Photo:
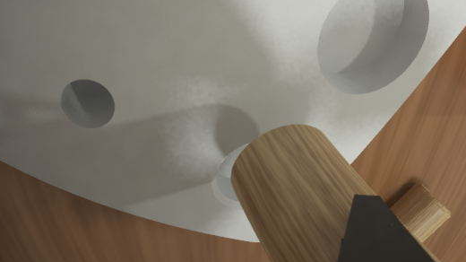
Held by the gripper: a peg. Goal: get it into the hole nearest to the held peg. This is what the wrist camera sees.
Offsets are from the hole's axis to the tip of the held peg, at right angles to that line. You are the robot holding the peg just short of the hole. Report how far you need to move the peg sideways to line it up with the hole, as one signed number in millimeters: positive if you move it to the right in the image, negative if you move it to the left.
-7 mm
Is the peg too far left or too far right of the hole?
right
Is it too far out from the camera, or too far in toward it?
Too far in toward the camera, 18 mm.
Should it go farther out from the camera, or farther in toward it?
Farther out from the camera, 18 mm.
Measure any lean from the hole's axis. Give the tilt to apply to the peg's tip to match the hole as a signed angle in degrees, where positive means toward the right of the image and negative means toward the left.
+2.1°
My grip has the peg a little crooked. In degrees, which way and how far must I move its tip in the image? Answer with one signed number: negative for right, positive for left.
-2.1°
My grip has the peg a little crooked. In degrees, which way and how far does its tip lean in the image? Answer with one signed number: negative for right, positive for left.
2.1°
